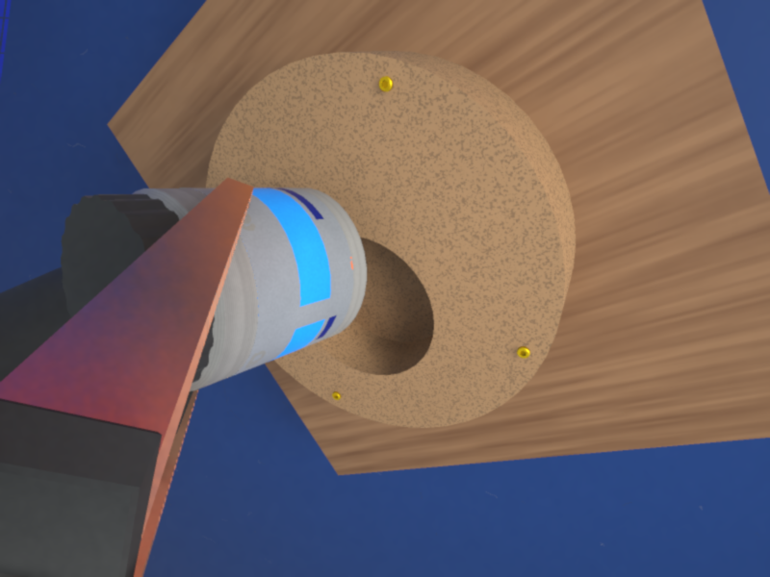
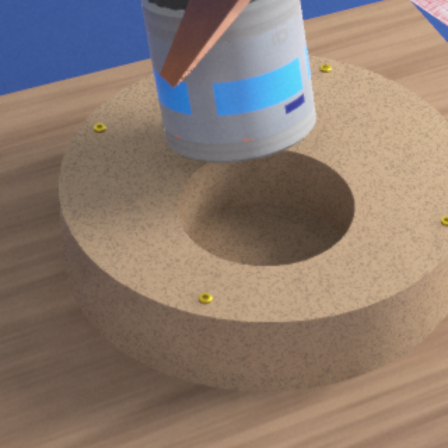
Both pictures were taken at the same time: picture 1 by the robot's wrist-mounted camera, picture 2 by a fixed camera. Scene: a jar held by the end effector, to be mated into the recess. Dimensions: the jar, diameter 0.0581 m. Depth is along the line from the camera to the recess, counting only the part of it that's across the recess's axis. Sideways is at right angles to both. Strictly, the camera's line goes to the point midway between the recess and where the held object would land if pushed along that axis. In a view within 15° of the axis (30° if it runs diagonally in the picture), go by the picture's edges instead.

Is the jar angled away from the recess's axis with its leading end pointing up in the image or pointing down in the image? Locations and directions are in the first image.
Down
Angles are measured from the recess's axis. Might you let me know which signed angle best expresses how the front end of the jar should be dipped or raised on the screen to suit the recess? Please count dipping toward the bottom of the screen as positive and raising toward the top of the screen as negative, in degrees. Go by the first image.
-16.4°
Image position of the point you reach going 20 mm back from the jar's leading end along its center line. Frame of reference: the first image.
(270, 272)
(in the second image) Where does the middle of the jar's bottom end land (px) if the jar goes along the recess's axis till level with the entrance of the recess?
(241, 160)
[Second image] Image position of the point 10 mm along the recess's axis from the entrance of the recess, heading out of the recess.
(267, 185)
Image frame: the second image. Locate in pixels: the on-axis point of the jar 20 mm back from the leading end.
(234, 84)
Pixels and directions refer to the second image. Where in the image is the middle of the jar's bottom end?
(241, 131)
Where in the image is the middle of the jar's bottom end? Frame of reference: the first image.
(310, 264)
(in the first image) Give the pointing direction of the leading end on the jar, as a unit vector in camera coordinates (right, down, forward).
[0.57, -0.19, 0.80]
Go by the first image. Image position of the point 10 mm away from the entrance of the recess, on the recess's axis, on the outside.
(348, 321)
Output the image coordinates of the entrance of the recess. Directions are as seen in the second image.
(266, 205)
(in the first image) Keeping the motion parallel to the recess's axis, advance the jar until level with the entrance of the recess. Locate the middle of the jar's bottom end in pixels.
(330, 250)
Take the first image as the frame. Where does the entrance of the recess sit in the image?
(360, 309)
